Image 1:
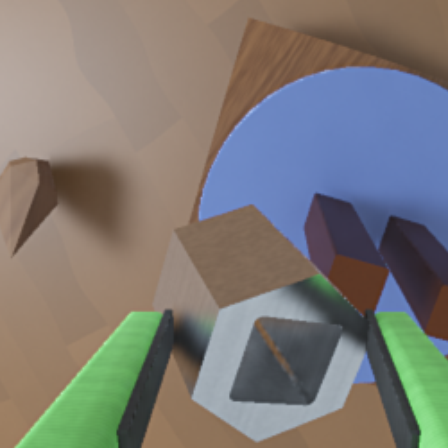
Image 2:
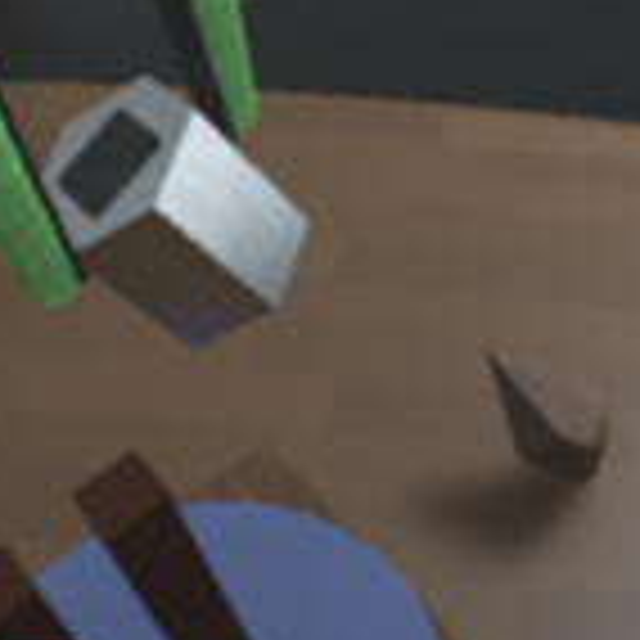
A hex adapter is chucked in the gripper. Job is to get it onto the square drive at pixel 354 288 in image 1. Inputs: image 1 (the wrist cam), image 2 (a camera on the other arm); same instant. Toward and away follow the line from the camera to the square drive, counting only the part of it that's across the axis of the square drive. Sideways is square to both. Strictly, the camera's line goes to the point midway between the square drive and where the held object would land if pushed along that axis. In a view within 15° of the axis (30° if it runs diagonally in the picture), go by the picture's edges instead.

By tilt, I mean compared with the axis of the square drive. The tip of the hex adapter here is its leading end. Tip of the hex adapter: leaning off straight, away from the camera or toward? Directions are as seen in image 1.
Toward
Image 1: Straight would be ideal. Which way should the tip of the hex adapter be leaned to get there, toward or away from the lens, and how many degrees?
Away from the lens, 11°
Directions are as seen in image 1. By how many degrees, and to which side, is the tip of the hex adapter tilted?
19° to the left
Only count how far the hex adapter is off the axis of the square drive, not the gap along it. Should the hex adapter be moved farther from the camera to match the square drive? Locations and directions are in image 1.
Yes
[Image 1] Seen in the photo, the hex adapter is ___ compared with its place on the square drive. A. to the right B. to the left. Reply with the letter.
B
